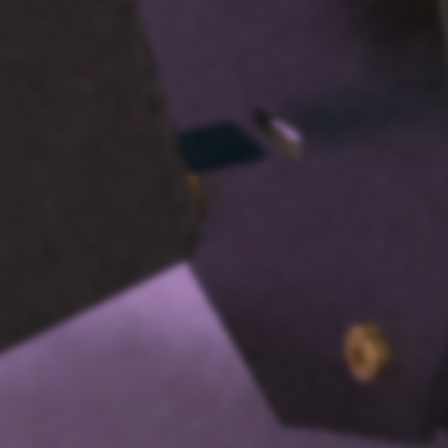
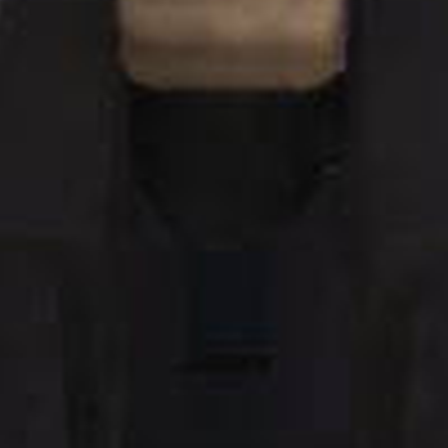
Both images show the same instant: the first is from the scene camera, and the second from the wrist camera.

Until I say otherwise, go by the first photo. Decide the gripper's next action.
It's lined up and straight, so push it straight in.
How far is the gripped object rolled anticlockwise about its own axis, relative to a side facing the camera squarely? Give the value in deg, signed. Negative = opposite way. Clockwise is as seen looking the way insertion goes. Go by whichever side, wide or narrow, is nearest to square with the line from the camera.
-27
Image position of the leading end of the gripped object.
[249, 139]
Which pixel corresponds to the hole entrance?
[276, 133]
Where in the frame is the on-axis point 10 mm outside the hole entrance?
[156, 159]
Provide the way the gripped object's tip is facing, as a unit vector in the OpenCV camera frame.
[0.90, -0.19, 0.39]
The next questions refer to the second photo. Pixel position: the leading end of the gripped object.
[227, 345]
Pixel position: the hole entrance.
[226, 361]
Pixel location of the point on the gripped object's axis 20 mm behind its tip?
[228, 181]
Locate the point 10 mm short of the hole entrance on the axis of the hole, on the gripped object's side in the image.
[227, 287]
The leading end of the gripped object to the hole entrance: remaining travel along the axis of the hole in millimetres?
2 mm
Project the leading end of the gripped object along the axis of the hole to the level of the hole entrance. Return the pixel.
[226, 361]
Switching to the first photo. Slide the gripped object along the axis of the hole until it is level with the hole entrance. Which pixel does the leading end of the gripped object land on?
[276, 133]
